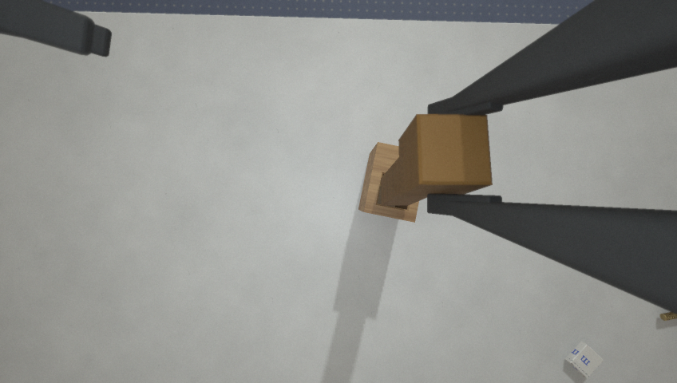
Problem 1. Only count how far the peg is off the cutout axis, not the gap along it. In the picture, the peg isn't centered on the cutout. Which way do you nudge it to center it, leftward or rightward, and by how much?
Rightward, 1.1 mm
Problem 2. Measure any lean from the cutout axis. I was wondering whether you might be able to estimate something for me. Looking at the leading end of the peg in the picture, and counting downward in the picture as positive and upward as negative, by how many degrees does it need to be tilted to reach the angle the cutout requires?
-7°
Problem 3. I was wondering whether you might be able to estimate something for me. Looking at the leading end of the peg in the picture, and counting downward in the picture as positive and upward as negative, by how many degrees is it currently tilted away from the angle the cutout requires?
+7°
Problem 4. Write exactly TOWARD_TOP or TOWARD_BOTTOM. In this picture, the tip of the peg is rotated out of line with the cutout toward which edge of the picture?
TOWARD_BOTTOM
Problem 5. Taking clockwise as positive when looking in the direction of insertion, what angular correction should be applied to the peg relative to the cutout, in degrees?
11°
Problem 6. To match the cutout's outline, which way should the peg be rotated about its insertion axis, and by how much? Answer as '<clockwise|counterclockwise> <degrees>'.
clockwise 11
